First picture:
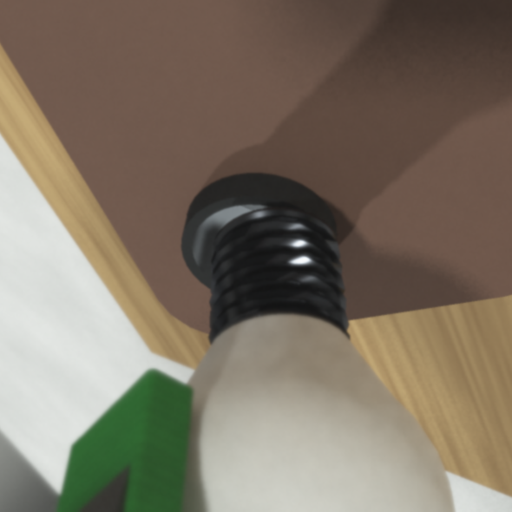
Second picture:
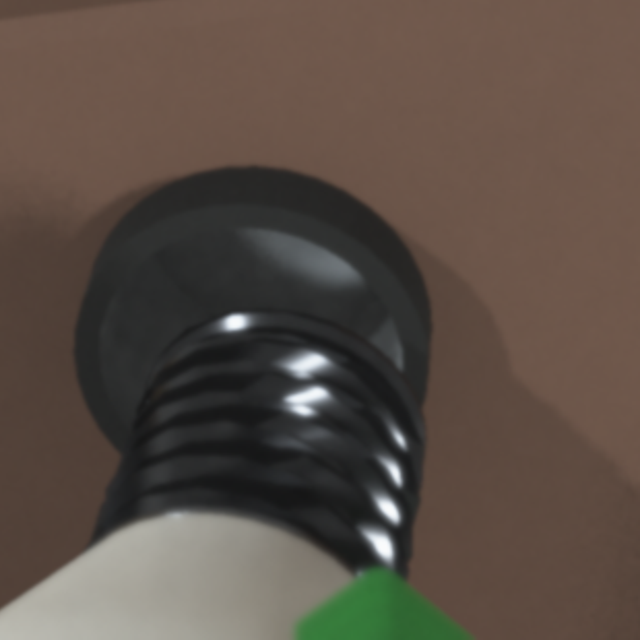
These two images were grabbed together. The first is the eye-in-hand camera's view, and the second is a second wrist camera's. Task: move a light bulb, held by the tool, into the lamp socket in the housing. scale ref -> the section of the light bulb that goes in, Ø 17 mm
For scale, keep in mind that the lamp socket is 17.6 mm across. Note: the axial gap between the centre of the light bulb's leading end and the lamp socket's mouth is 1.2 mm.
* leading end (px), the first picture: [275, 247]
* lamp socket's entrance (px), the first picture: [257, 253]
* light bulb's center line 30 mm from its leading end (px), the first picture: [285, 460]
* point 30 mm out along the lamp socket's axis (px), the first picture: [229, 451]
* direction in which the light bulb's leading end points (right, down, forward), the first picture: [-0.05, -0.71, 0.70]
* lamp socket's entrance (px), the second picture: [250, 362]
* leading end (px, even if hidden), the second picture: [286, 418]
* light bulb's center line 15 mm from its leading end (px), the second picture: [235, 613]
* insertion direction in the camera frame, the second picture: [0.10, -0.34, 0.93]
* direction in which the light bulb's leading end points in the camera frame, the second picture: [0.18, -0.44, 0.88]
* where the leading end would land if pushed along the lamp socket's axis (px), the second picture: [288, 405]
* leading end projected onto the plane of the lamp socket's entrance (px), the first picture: [276, 240]

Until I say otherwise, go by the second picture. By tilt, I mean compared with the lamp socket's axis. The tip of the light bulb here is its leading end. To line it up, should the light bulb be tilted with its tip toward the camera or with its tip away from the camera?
Tilt it 7° with its tip away from the camera.

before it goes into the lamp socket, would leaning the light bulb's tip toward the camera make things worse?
yes

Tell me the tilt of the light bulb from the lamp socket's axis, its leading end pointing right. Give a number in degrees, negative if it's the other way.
4

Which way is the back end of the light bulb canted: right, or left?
It's canted left.

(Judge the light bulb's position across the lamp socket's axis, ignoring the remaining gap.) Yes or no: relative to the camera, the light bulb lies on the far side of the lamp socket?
Yes

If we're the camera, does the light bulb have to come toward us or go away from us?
toward us
